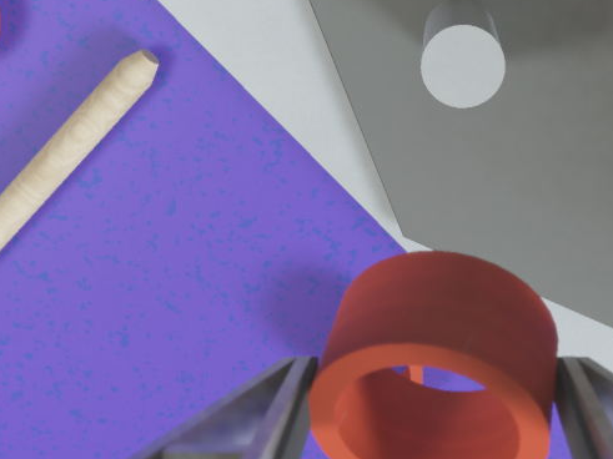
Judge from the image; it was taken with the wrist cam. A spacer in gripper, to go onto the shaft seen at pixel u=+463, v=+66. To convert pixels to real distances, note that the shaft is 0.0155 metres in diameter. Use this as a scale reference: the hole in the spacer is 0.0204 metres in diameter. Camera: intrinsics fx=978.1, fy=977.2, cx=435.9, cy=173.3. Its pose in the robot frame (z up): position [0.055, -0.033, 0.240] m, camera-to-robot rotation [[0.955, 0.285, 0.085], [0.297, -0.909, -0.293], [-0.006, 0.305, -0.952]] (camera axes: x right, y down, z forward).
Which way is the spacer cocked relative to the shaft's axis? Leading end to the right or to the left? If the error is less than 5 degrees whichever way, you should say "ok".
Right
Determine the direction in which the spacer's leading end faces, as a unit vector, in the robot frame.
[0.06, 0.35, -0.94]
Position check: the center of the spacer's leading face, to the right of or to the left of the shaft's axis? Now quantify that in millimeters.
3.2 mm left
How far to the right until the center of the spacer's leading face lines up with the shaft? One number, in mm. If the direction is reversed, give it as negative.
3.2
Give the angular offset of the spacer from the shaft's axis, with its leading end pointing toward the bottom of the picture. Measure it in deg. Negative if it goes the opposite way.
-18.3
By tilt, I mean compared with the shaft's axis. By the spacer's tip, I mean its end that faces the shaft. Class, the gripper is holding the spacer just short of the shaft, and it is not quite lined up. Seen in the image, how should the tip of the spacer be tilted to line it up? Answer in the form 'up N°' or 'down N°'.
down 18.3°
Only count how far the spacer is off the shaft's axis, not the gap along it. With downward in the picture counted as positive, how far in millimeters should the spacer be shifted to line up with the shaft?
-18.1 mm
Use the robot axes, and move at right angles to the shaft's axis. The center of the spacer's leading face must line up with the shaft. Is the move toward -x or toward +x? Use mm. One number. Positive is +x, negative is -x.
-2.4
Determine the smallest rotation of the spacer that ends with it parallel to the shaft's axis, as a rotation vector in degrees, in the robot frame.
[-20, 3, 0]
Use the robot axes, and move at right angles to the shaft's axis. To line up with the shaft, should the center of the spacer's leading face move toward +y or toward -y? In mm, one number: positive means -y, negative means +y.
-18.2
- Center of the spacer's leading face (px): (447, 333)
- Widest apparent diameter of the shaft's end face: 84 px
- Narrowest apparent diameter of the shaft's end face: 82 px
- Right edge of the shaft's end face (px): (505, 66)
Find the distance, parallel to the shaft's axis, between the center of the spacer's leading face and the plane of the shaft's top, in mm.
Unclear when looking along the axis: about 66 to 85 mm. A side view would settle it.
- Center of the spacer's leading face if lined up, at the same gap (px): (475, 191)
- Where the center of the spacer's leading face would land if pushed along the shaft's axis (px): (445, 160)
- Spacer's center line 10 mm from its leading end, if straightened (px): (447, 375)
